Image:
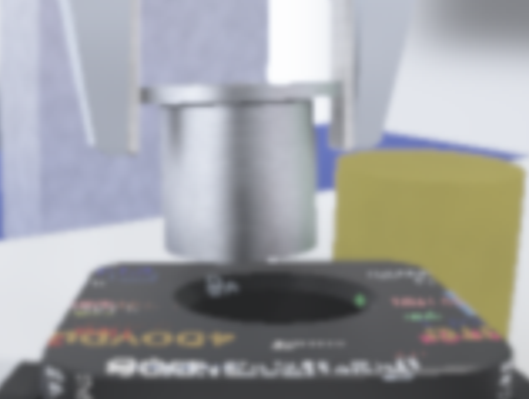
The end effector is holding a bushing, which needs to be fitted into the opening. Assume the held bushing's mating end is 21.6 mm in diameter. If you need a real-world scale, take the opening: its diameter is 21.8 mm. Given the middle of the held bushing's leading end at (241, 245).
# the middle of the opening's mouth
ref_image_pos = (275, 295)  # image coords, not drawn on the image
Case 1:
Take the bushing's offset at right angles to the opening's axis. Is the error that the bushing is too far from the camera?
Yes
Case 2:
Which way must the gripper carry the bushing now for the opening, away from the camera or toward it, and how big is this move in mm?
Toward the camera, 13 mm.
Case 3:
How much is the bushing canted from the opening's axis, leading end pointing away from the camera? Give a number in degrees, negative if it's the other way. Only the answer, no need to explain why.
+0.8
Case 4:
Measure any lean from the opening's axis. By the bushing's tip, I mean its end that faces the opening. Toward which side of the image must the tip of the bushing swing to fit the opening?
Left
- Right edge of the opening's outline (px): (361, 295)
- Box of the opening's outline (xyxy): [189, 275, 362, 319]
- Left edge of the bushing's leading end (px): (165, 246)
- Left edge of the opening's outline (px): (189, 294)
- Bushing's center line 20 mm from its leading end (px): (236, 102)
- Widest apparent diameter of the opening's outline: 173 px
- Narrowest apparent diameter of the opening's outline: 44 px
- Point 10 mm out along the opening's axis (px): (276, 216)
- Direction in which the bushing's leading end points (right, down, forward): [0.04, 1.00, 0.09]
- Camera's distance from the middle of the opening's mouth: 10.3 cm
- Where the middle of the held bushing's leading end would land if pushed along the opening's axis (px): (240, 270)
